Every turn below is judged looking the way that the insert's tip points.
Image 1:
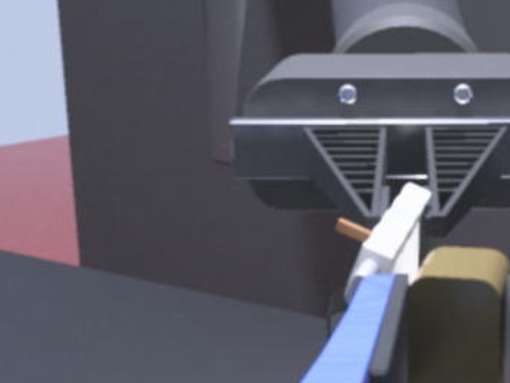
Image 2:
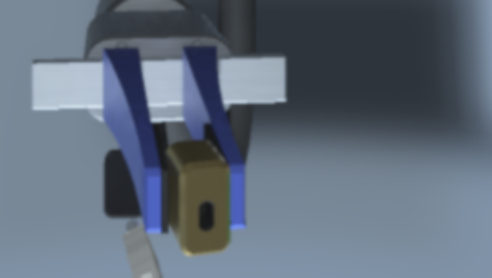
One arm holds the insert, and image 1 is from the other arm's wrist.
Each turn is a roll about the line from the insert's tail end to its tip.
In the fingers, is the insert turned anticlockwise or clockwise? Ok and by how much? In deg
anticlockwise, 22 deg
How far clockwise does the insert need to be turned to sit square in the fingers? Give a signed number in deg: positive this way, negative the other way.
22
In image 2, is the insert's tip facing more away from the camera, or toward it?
away
